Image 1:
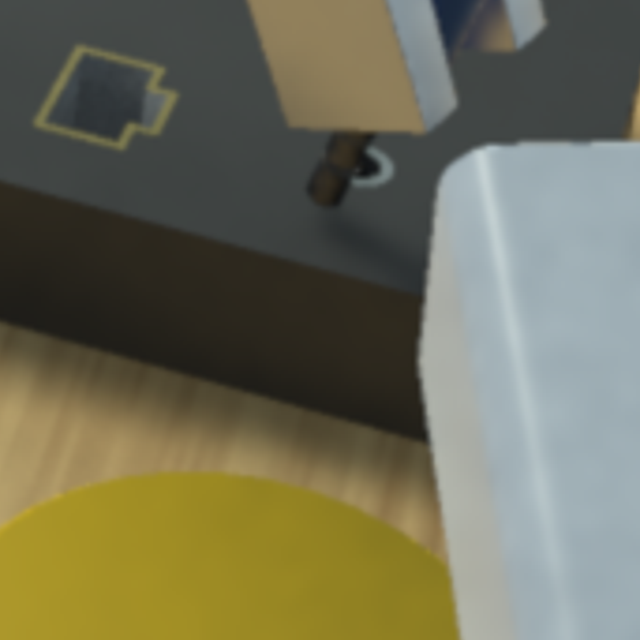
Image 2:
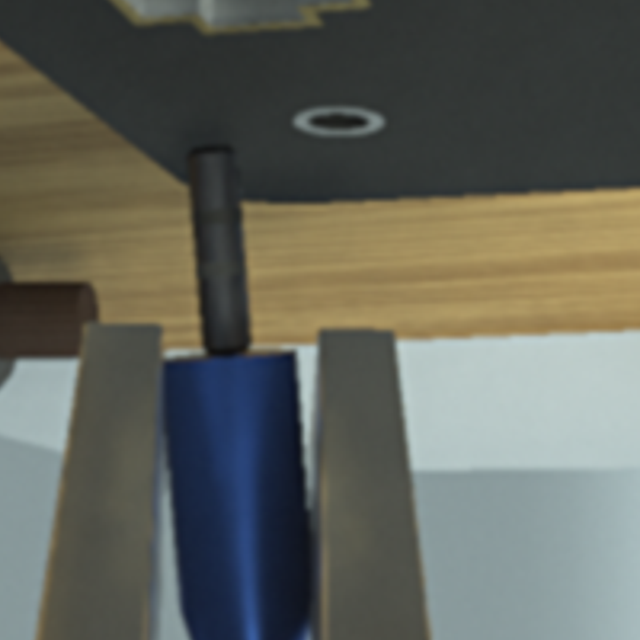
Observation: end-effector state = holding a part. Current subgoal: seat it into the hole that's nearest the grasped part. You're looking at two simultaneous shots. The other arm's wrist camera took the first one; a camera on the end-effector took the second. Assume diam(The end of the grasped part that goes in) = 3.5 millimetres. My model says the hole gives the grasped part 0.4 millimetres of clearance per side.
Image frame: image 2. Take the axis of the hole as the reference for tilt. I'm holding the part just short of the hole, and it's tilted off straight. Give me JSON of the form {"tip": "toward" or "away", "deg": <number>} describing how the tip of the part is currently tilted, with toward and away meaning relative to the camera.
{"tip": "toward", "deg": 12}
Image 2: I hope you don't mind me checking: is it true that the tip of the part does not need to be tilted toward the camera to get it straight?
Yes
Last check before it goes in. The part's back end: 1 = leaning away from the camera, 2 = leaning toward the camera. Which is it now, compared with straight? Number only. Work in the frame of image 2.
1
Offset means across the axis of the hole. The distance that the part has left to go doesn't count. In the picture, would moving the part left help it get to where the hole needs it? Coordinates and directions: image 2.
No
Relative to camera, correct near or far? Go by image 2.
Near
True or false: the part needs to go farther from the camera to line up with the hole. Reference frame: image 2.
False
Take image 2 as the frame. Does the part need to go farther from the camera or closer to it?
Closer to the camera, by 1 mm.
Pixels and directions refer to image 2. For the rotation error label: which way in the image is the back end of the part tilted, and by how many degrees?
Right, 5°
